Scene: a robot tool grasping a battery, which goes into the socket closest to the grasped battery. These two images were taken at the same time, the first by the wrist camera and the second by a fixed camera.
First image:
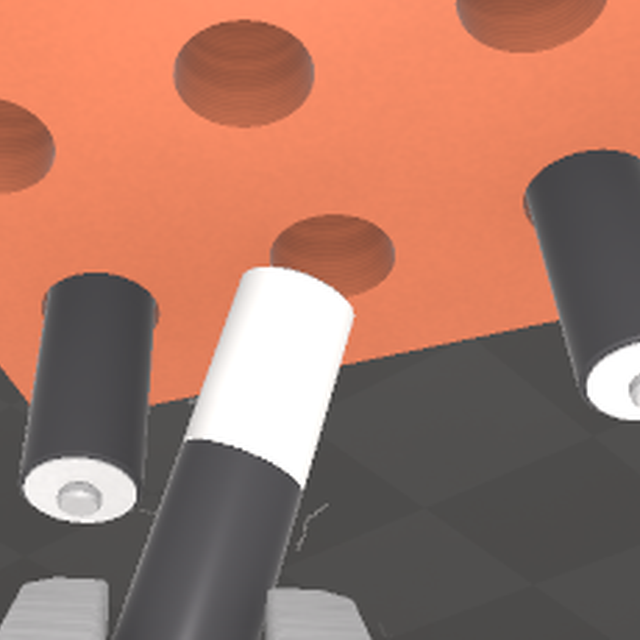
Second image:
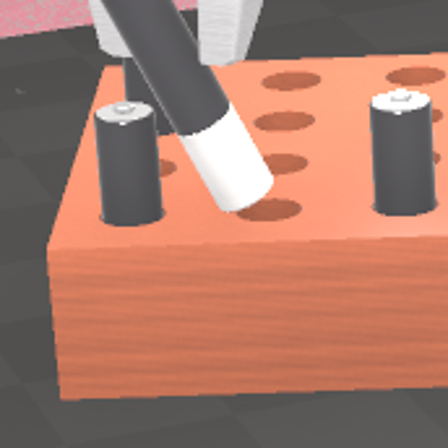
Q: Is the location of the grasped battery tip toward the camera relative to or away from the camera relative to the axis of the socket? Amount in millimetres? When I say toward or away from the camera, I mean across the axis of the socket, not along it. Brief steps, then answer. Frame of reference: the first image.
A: The first image: tip at (298, 294), socket at (332, 257)
The second image: tip at (247, 194), socket at (268, 210)
Let g be the gap along the axis, d the offset away from the first image's camera, and s the offset to the right in the first image
s ≈ -3.3 mm
In the first image it looks 3.0 mm out along the axis: 0.76 g + 0.65 d + 0.01 s = 3.0
In the second image it looks 2.8 mm out along the axis: 0.94 g - 0.32 d - 0.12 s = 2.8
Solving: g = 3.0 mm, d = 1.2 mm
Answer: Away, 1.2 mm
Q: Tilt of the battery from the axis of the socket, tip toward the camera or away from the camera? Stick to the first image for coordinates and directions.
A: Toward
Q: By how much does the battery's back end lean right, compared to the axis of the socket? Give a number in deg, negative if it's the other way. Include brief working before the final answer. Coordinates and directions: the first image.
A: Tip at (298, 294)
20 mm back along its center line: (225, 517)
If it were straight, that would be at (310, 505)
The difference has a component of 88.2 px left
At about 12.79 px/mm, that's 88.2 / 12.79 = 6.9 mm
Its back end leans asin(6.9 / 20) = 20° that way, so its tip points right
Answer: -20
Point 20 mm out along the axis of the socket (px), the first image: (349, 459)
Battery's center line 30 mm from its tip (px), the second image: (163, 48)
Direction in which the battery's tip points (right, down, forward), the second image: [0.45, 0.73, 0.51]
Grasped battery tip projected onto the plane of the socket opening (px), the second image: (248, 211)
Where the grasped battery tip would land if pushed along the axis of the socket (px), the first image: (296, 268)
